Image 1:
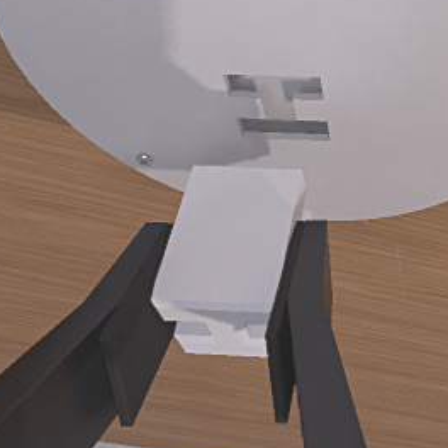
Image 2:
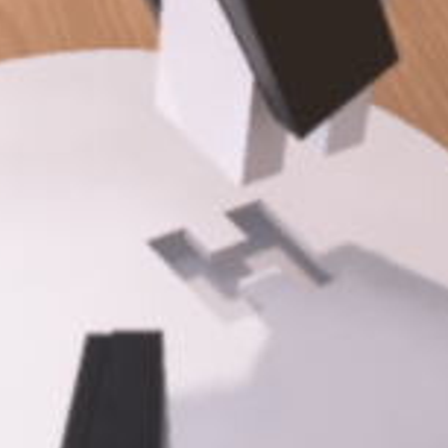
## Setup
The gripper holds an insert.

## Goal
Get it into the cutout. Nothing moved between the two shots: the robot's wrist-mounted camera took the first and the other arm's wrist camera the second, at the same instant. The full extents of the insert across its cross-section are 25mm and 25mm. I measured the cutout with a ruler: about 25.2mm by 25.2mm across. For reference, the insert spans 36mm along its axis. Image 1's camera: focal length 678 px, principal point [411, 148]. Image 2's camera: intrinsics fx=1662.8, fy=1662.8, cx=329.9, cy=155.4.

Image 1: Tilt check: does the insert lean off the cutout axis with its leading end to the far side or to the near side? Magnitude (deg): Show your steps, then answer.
If it were straight, the insert would be seen about 57° from end-on
It's seen about 57° from end-on
Its tail end leans 57 - 57 = 0°
Final answer: 0 degrees

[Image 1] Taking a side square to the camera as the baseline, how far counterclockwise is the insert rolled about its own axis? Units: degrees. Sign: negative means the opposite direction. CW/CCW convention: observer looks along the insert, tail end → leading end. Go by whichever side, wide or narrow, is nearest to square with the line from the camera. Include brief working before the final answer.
Across its leading end, its midline runs from [212, 193] to [304, 197]
Square to the camera, that would run from [211, 185] to [304, 205]
So it's rolled about 18° counterclockwise
Final answer: 18

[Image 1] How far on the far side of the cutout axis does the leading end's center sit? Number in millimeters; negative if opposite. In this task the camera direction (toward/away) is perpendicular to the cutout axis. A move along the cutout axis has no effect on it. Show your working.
Image 1: leading end at [258, 195], cutout at [279, 109]
Image 2: leading end at [258, 130], cutout at [243, 259]
Let g be the gap along the axis, d the offset away from image 1's camera, and s the offset to the right in image 1
s ≈ 0.1 mm
In image 1 it looks 21.4 mm out along the axis: 0.76 g + 0.65 d = 21.4
In image 2 it looks -0.1 mm across the axis (right is positive): 0.93 d - 0.37 s = -0.1
Solving: g = 28.2 mm, d = -0.1 mm
Final answer: -0.1

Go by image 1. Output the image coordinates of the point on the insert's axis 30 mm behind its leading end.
[230, 309]

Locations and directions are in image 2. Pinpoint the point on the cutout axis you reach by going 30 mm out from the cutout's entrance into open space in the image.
[259, 122]

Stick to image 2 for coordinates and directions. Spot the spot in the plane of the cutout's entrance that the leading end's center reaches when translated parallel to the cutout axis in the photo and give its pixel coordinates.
[243, 259]

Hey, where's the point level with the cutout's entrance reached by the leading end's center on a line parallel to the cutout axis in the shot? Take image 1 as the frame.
[279, 109]
